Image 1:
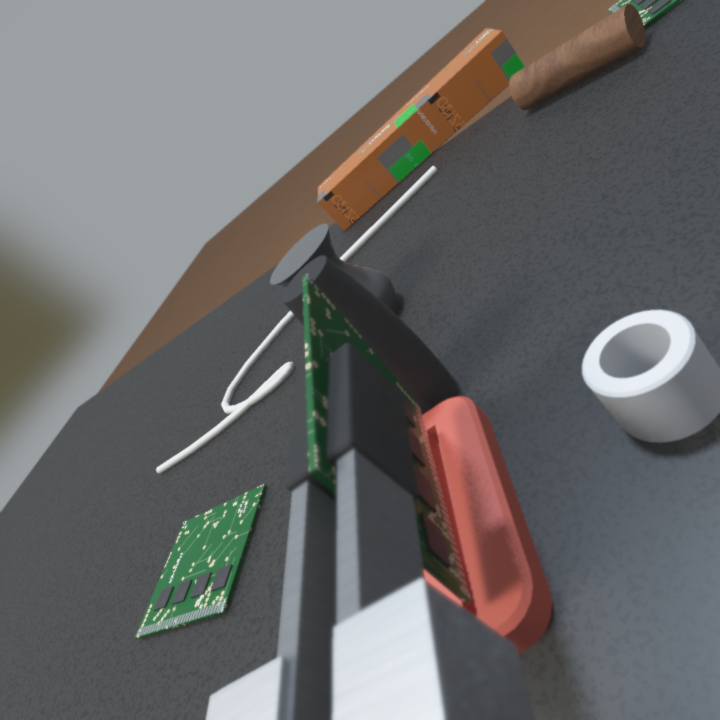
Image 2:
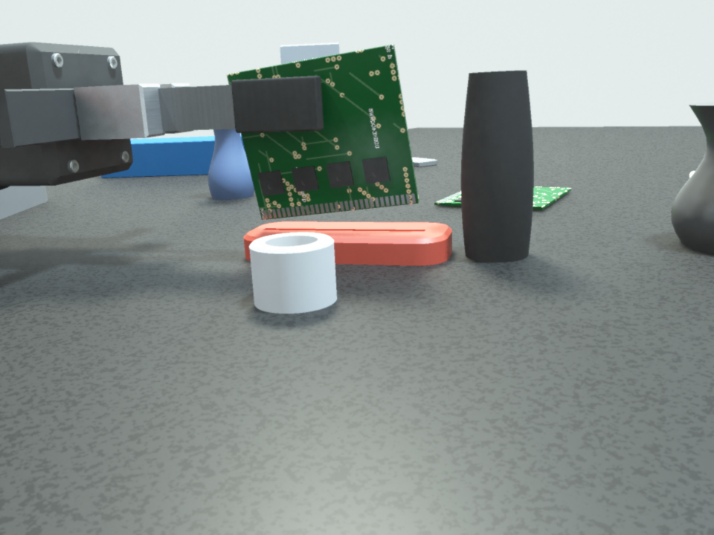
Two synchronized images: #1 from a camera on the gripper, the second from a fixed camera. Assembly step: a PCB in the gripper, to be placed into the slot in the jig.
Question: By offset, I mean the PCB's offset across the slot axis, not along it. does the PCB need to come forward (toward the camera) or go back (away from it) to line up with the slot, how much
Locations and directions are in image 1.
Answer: back, 1.6 mm
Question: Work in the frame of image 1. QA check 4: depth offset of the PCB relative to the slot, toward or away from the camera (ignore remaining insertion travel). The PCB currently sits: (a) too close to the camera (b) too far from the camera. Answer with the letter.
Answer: a
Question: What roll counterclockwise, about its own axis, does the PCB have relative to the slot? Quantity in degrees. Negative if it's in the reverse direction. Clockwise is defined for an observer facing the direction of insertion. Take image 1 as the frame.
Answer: 0
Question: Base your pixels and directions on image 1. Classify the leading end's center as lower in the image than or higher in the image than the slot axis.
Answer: higher
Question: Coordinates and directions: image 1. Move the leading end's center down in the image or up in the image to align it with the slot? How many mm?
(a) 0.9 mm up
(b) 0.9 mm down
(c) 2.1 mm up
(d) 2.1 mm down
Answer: d
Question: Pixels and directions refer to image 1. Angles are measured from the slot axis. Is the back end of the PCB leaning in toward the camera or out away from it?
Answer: toward
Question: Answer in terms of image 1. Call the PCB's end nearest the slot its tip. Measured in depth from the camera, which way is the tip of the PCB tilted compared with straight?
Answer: Away from the camera
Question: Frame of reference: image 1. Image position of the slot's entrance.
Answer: [447, 505]
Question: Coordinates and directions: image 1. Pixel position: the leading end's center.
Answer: [438, 487]
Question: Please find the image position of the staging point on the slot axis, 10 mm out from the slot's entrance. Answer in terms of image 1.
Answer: [425, 486]
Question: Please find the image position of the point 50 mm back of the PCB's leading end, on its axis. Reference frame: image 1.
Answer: [327, 372]
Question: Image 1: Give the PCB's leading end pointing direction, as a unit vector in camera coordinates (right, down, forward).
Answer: [0.55, 0.62, 0.56]
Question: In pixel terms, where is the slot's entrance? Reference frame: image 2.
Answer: [341, 229]
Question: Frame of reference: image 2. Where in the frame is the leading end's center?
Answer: [337, 211]
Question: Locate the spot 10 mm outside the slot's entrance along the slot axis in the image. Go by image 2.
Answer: [340, 204]
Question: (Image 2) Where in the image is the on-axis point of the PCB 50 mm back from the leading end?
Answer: [311, 79]
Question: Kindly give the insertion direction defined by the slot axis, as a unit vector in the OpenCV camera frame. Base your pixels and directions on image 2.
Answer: [0.05, 0.97, 0.25]
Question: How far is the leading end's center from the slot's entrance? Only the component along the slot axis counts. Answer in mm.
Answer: 7.7 mm
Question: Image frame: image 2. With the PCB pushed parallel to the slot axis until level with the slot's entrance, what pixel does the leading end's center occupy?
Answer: [339, 231]
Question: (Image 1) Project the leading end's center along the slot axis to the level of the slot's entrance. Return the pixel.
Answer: [455, 502]
